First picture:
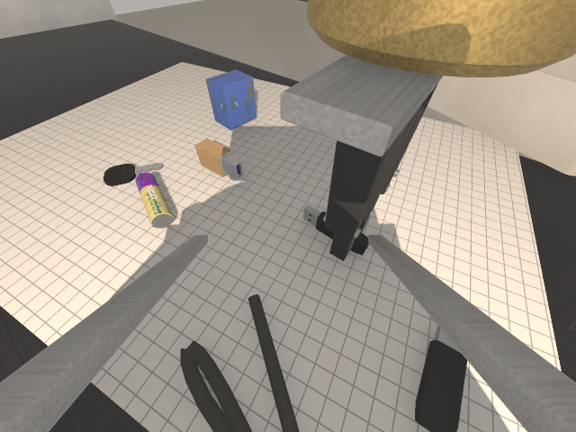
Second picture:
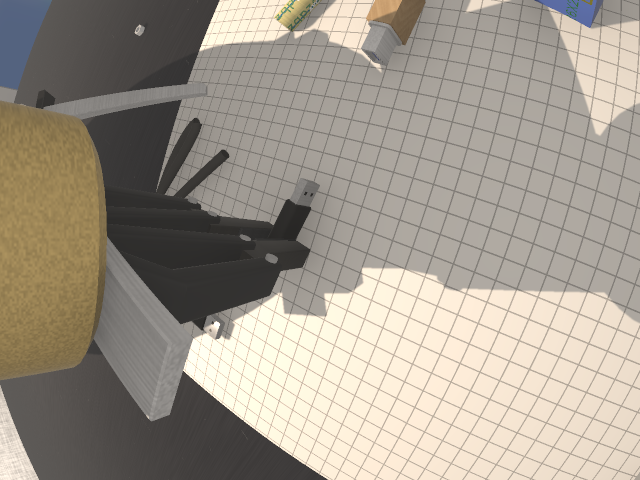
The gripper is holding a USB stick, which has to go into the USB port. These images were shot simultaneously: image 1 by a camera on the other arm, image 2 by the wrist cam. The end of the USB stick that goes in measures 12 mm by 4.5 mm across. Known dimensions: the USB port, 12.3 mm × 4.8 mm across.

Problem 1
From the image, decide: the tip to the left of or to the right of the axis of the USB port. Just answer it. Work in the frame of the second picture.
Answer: Left
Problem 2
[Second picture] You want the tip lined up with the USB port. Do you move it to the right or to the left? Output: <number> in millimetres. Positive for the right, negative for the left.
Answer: 2
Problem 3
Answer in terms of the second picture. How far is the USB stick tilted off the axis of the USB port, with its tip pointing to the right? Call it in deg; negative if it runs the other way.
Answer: 3
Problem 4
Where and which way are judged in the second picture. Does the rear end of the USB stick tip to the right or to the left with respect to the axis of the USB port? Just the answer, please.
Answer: Left
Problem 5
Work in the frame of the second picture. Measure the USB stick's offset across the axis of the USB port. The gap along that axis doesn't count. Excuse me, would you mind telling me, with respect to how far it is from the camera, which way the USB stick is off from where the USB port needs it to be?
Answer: Too far from the camera
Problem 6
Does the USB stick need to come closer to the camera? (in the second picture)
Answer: Yes.
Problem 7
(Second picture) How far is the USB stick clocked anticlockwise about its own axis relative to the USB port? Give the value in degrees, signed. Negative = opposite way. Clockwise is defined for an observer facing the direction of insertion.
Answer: 0
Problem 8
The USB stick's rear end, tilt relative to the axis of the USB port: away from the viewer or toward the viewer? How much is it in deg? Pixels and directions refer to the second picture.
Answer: Away, 2 degrees
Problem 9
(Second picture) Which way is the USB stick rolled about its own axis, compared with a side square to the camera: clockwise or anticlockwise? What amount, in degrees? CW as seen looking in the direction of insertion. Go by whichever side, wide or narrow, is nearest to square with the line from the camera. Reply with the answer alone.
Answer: Anticlockwise, 32 degrees
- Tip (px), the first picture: [305, 211]
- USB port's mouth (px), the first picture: [239, 170]
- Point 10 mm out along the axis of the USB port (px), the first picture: [248, 175]
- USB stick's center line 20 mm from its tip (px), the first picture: [329, 225]
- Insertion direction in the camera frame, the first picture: [-0.81, -0.45, 0.36]
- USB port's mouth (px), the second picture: [373, 57]
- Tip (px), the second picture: [310, 181]
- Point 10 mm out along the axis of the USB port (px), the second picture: [365, 75]
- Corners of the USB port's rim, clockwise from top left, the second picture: [364, 50], [373, 52], [383, 64], [374, 61]
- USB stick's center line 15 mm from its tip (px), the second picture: [296, 209]
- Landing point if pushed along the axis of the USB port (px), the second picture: [368, 57]
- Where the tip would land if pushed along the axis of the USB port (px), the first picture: [236, 175]
